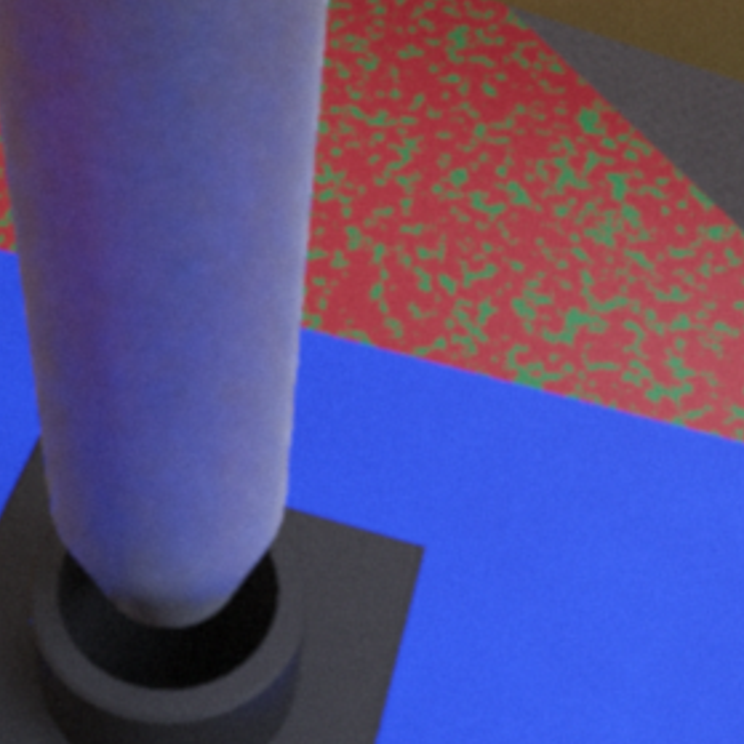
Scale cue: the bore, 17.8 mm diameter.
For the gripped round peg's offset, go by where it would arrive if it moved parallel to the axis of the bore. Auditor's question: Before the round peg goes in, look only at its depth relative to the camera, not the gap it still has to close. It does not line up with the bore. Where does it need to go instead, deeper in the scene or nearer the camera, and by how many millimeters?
Nearer the camera, 1.0 mm
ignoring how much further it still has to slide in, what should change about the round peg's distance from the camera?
make it closer
